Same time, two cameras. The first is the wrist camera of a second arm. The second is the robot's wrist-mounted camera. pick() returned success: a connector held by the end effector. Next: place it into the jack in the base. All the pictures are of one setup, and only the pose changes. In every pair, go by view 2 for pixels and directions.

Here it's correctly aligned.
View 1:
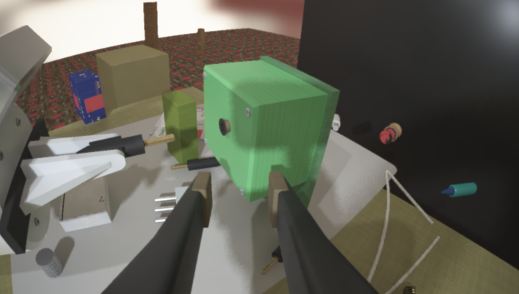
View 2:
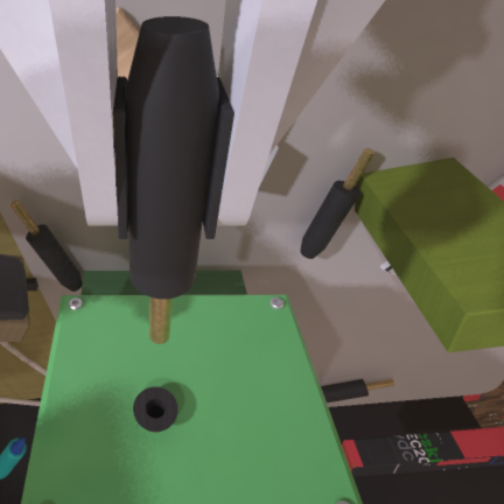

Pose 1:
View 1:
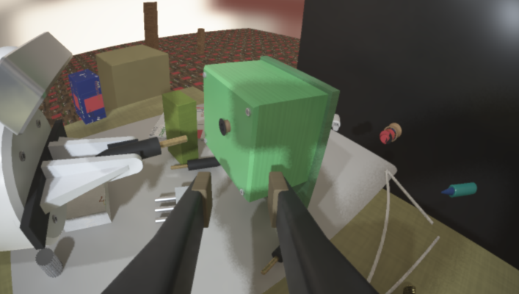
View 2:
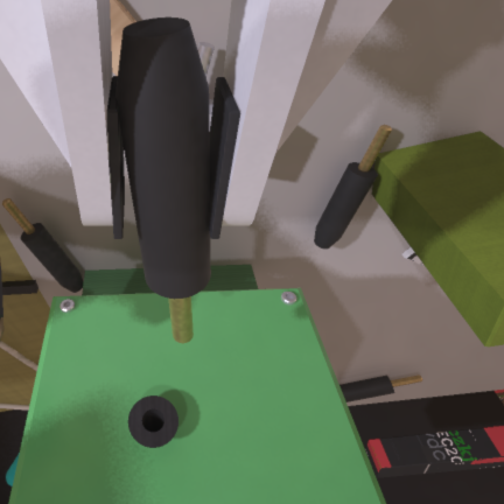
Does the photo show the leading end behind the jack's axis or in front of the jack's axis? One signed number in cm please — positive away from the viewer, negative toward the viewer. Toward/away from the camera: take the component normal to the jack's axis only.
+0.7
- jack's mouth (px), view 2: (153, 420)
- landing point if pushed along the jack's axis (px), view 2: (181, 388)

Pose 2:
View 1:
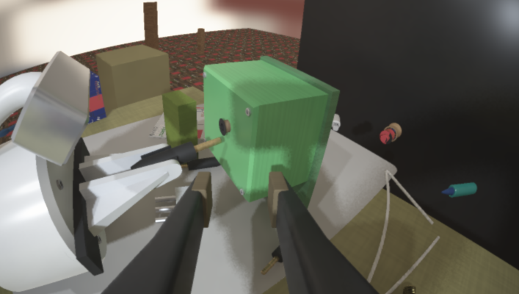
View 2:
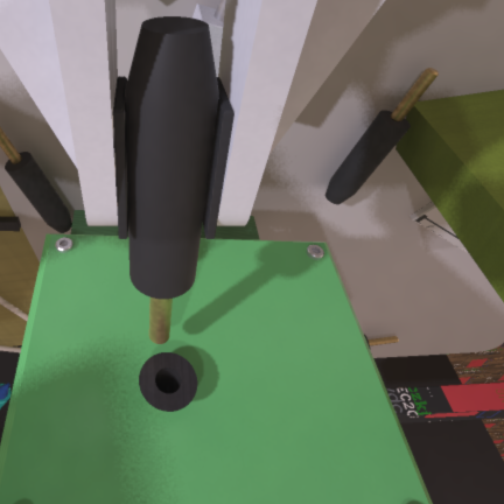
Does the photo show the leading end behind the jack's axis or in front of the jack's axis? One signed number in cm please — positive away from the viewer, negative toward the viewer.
+0.7
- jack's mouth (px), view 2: (168, 380)
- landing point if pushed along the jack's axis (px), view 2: (158, 340)
